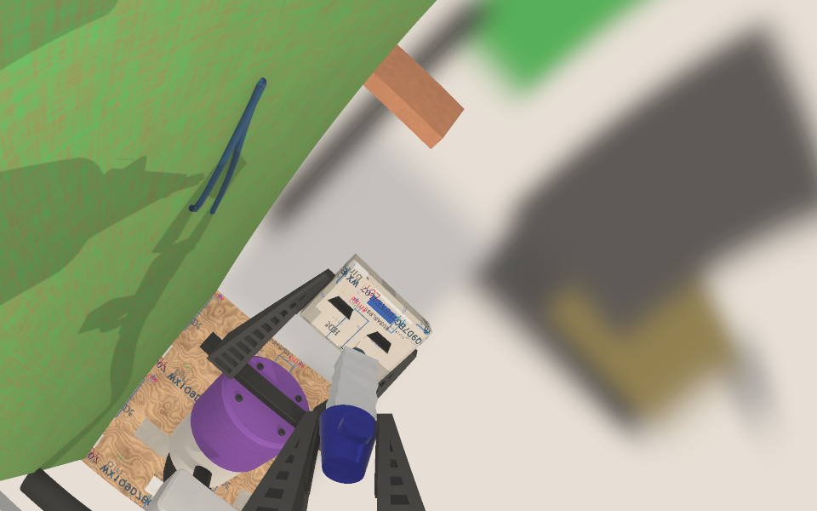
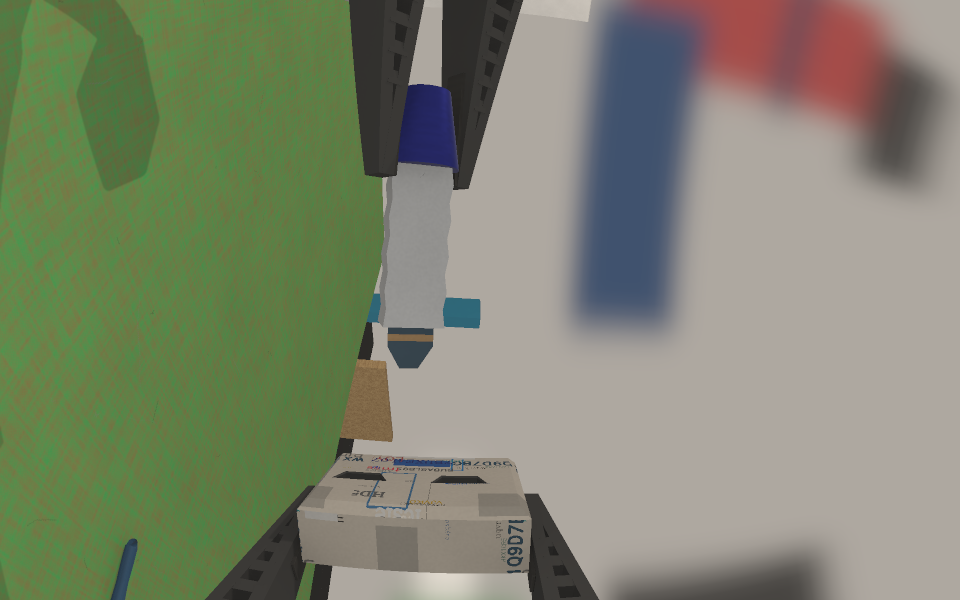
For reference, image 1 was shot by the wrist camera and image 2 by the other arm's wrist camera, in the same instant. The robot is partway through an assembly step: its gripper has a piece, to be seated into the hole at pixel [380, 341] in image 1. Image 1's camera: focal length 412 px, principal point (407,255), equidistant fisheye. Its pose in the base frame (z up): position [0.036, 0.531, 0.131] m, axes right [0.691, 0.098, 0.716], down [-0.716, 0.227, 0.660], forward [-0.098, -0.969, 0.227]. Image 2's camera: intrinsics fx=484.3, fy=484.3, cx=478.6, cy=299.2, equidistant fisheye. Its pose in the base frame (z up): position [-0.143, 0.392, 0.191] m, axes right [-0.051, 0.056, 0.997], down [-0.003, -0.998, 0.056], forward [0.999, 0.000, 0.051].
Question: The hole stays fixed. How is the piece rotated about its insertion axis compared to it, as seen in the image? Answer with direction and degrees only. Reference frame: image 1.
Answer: counterclockwise 17 degrees

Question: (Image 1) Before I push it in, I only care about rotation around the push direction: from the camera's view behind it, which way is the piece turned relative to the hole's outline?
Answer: Counterclockwise

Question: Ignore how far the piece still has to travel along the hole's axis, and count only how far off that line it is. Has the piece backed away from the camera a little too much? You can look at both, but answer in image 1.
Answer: No

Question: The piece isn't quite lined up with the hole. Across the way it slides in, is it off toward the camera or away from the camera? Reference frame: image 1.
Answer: toward

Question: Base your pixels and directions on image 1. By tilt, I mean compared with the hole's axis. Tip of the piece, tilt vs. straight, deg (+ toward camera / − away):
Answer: 6°

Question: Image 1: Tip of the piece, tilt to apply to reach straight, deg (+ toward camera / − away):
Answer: -6°

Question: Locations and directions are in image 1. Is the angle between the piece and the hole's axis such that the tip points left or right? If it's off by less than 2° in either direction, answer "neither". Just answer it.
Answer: neither

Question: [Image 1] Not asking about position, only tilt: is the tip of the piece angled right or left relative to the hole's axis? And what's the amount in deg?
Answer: right, 1°
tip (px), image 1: (358,349)
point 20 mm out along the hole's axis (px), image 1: (381,358)
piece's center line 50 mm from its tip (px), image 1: (348,427)
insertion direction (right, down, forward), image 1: [-0.07, -0.20, 0.98]
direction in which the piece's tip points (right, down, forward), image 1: [-0.04, -0.29, 0.96]
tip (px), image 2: (408,368)
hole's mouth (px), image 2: (459,479)
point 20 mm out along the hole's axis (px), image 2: (460,406)
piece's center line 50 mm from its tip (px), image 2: (420,166)
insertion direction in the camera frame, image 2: [-0.02, 1.00, 0.00]
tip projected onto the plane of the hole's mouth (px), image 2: (409,478)
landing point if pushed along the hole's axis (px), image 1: (360,324)

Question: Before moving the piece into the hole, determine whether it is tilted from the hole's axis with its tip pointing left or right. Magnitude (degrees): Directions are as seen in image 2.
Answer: left, 2°

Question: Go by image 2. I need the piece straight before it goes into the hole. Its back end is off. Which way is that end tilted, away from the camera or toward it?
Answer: Toward the camera.

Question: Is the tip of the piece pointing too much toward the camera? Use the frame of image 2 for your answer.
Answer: No
